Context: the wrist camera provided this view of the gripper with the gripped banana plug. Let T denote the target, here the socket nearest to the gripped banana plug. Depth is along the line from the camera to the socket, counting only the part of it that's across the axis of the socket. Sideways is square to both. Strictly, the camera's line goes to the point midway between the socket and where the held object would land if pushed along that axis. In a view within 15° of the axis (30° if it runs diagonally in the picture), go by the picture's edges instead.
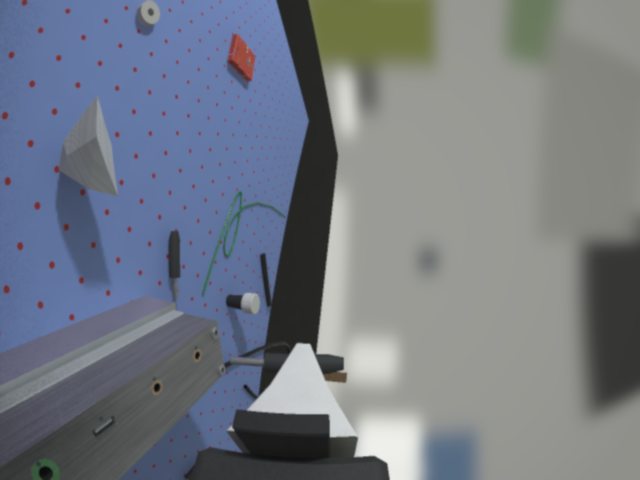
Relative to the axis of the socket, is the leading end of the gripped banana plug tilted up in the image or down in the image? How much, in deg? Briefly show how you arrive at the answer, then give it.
Leading end at (230, 360)
50 mm back along its center line: (333, 363)
If it were straight, that would be at (332, 377)
The difference has a component of 13.7 px up in the image
At about 2.12 px/mm, that's 13.7 / 2.12 = 6.5 mm
Its back end leans asin(6.5 / 50) = 7° that way, so its leading end points down in the image
Final answer: Down, 7°

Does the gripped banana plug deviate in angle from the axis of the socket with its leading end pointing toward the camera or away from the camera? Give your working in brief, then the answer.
If it were straight, the gripped banana plug would be seen about 62° from end-on
It's seen about 70° from end-on
Its back end leans 70 - 62 = 8° away from the camera, so its leading end points toward the camera
Final answer: Toward

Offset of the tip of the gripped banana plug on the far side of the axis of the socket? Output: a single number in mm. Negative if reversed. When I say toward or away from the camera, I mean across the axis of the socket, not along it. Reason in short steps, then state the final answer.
Leading end at (230, 360), socket at (197, 355)
Gap along the axis ≈ 22.4 mm
Pushed straight in, it lands at (195, 350)
Its miss has a component of 3.2 px toward the camera
Scale that way ≈ 1.09 px/mm
Offset = 3.2 / 1.09 = 2.9 mm
Final answer: -2.9

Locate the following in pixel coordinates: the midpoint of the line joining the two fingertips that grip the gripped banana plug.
(305, 360)

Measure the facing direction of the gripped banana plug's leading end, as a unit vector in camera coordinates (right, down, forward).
[-1.00, 0.02, -0.01]
